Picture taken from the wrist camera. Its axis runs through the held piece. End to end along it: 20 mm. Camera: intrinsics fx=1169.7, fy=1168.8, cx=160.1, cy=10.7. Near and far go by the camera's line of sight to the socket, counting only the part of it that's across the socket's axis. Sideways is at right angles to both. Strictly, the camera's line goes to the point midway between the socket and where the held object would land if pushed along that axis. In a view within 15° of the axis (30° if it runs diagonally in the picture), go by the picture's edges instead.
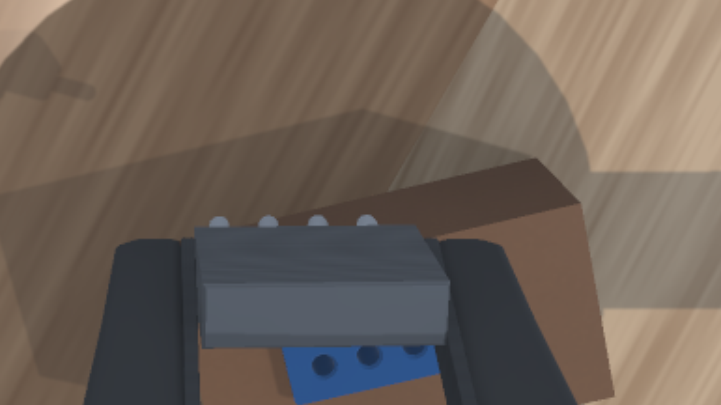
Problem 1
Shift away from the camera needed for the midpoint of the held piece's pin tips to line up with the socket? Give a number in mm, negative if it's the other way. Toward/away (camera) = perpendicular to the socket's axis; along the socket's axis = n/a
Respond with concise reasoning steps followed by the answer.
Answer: Leading end at [292, 224], socket at [391, 351]
Gap along the axis ≈ 4.1 mm
Pushed straight in, it lands at [288, 209]
Its miss has a component of 168.3 px closer to the camera
Scale that way ≈ 8.56 px/mm
Offset = 168.3 / 8.56 = 19.7 mm
So: 19.7
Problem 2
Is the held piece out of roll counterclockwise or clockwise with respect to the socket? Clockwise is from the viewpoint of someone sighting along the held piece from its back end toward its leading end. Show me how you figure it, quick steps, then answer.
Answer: Across its leading end, its midline runs from [210, 225] to [374, 223]
Matched to the socket, that would run from [212, 243] to [373, 205]
So it's rolled about 14° clockwise
So: Clockwise
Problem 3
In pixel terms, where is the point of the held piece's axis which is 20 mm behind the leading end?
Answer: [325, 315]
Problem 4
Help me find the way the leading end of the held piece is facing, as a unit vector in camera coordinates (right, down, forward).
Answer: [-0.03, -0.22, 0.98]
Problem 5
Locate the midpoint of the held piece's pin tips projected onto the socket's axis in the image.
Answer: [399, 370]
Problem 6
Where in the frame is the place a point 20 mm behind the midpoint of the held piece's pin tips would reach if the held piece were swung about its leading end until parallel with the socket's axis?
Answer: [322, 315]
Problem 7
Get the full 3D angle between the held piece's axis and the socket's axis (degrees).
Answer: 1°
